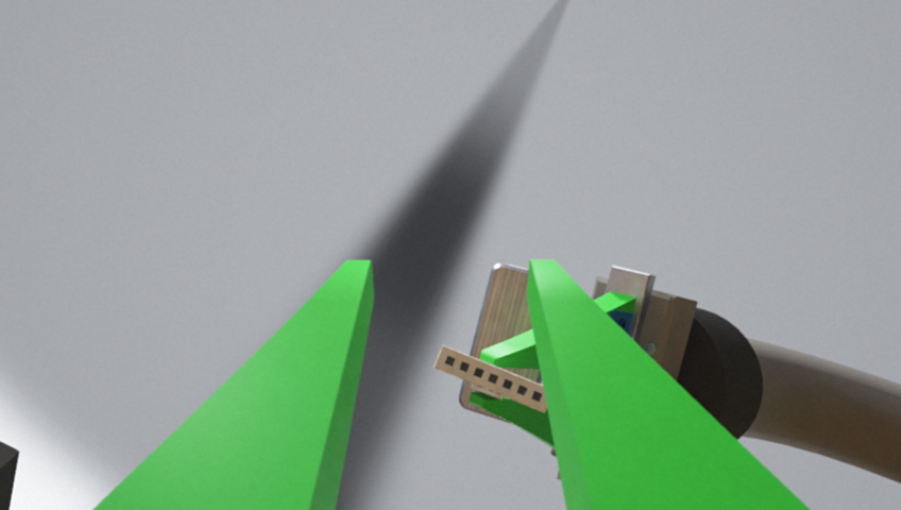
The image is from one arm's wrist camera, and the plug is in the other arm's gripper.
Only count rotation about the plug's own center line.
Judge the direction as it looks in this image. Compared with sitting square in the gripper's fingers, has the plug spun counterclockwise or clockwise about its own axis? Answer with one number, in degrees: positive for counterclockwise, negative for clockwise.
-7
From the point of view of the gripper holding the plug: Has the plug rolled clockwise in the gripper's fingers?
No
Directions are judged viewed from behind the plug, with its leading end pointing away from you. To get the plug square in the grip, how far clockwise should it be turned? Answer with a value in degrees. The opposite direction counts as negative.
7
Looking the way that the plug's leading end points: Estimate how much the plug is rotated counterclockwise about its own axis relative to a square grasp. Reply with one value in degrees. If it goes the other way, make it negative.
7
